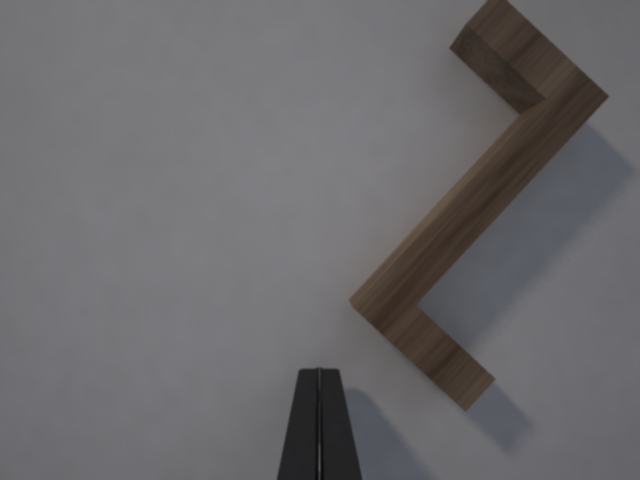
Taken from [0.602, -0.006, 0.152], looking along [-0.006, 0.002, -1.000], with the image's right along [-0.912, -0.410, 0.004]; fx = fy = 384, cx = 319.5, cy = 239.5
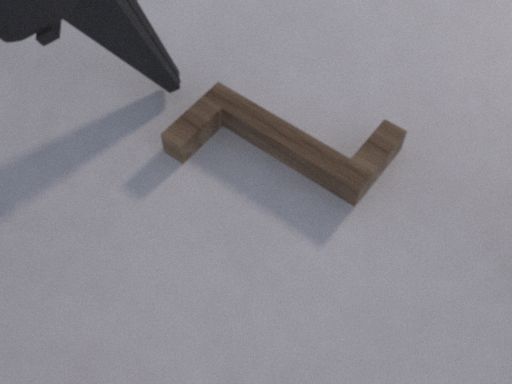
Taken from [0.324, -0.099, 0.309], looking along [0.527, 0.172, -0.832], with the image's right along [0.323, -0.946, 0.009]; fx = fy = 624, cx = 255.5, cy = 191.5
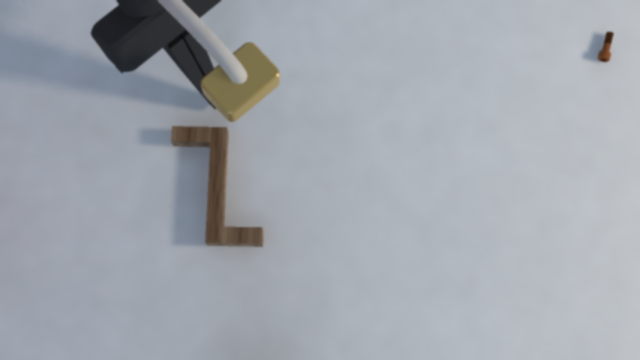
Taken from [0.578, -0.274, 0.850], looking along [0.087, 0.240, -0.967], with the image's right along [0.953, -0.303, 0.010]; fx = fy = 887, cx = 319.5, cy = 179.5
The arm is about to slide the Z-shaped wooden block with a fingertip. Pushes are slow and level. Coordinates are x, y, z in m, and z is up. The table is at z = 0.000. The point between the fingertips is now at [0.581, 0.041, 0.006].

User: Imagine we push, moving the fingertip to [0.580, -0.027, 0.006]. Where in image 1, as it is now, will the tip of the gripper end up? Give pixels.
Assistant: [393, 212]

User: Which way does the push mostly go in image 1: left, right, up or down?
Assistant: up

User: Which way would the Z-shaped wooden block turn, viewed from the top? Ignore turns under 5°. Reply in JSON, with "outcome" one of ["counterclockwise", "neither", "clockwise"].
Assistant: {"outcome": "clockwise"}
